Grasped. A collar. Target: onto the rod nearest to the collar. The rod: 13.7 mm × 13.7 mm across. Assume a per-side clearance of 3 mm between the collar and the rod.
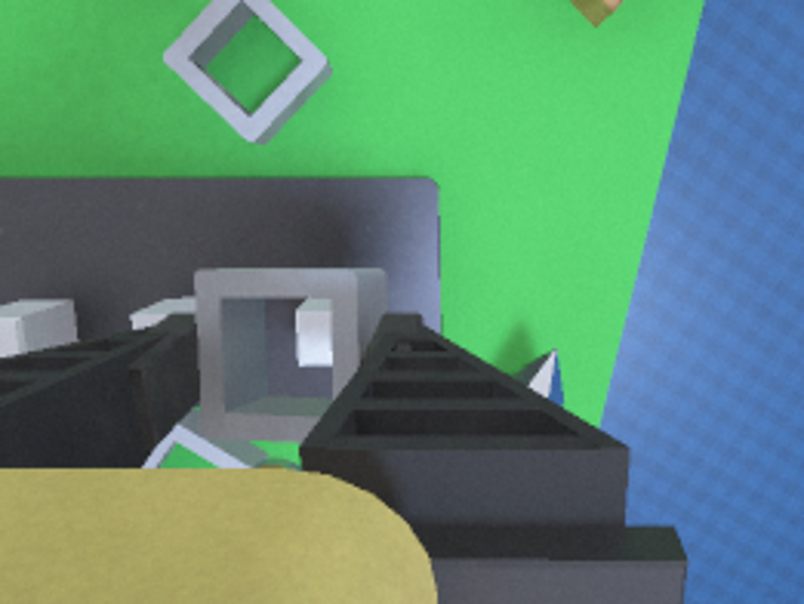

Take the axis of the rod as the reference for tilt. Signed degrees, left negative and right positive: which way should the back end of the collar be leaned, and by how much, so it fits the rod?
+17°
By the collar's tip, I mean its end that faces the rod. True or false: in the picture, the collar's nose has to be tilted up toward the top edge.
True
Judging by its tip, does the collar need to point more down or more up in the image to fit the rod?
up
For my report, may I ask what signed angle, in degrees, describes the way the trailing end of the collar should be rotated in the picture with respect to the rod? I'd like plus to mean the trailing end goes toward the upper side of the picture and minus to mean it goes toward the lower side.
-5°
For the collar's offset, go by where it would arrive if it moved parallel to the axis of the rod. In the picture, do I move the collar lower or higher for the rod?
Move it lower in the picture.
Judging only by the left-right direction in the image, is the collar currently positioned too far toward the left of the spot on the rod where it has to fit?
No
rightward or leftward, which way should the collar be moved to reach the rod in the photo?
leftward
